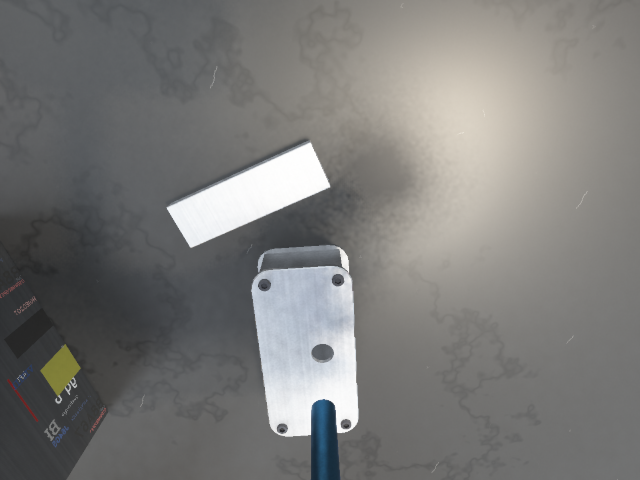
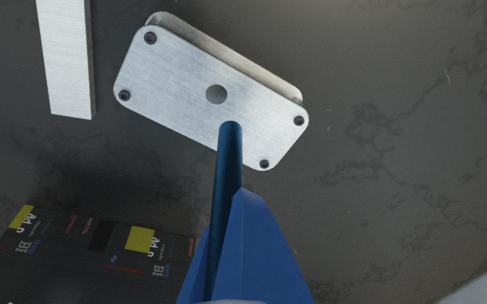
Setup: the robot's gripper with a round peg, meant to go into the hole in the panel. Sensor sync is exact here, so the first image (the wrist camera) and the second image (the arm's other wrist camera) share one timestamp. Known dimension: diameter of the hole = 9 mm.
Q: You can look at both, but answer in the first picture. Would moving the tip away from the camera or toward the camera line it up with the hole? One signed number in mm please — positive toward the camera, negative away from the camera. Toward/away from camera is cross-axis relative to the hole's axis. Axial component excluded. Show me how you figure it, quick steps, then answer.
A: The first picture: tip at [323, 408], hole at [322, 353]
The second picture: tip at [230, 130], hole at [216, 94]
Let g be the gap along the axis, d the offset away from the first picture's camera, and s the offset to the right in the first picture
s ≈ -0.3 mm
In the first picture it looks 18.7 mm out along the axis: 0.6 g + 0.8 d = 18.7
In the second picture it looks 6.8 mm across the axis (right is positive): 0.91 d + 0.41 s = 6.8
Solving: g = 21.0 mm, d = 7.6 mm
Final answer: 7.6
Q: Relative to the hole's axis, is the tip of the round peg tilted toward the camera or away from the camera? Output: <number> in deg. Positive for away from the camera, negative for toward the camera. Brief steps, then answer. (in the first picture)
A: Tip at [323, 408]
20 mm back along its center line: [324, 458]
If it were straight, that would be at [324, 458]
The difference has a component of 0.0 px away from the camera
At about 2.46 px/mm, that's 0.0 / 2.46 = 0.0 mm
Its rear end leans asin(0.0 / 20) = 0° that way
Final answer: 0
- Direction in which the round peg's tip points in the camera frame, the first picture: [-0.02, -0.34, 0.94]
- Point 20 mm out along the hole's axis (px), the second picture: [213, 118]
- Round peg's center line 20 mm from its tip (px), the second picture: [229, 163]
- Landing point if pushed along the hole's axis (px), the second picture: [231, 104]
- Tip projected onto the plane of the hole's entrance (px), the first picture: [322, 369]
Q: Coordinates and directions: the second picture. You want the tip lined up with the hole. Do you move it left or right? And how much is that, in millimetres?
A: 6.6 mm left
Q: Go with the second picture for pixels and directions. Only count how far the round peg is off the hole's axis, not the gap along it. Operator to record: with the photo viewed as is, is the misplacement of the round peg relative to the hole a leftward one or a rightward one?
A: Rightward
